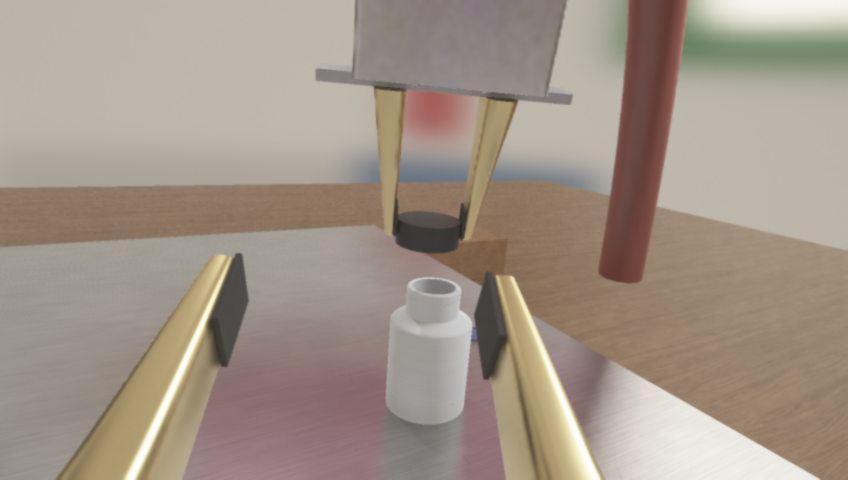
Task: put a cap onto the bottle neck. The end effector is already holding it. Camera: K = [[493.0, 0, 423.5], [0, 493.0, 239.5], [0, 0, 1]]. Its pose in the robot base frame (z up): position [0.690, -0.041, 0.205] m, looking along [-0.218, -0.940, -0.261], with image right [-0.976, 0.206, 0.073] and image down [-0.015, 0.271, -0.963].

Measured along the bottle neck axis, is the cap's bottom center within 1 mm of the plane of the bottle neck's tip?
No
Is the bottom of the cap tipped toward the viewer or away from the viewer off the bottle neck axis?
Away
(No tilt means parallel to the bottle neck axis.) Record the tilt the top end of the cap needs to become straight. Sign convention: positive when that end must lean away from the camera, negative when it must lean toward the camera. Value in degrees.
2°
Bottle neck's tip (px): (434, 286)
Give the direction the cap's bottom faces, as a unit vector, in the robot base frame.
[0.01, -0.03, -1.00]
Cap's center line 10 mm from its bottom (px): (428, 227)
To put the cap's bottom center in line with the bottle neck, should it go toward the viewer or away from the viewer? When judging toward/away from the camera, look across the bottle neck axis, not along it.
Away
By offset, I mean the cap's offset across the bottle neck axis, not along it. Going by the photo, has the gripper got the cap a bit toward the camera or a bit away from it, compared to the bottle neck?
A bit toward the camera, 5.7 mm.
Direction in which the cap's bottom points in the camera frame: [-0.09, 0.95, 0.29]
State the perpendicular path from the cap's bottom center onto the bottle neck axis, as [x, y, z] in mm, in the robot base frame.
[-7.9, -3.9, 0.0]
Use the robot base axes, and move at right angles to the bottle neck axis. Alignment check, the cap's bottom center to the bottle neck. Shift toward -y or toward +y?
-y
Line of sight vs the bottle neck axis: 70°
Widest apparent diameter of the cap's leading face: 63 px
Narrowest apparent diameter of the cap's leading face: 19 px
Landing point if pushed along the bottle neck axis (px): (423, 288)
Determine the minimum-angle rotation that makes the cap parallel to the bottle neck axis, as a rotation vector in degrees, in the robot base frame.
[2, 1, 0]
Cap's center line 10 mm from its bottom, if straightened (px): (427, 227)
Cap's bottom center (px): (426, 243)
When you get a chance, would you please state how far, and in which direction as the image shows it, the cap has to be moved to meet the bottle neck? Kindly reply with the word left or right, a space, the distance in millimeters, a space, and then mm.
right 6.7 mm
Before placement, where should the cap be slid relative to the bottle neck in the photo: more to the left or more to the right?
It should be slid more to the right.
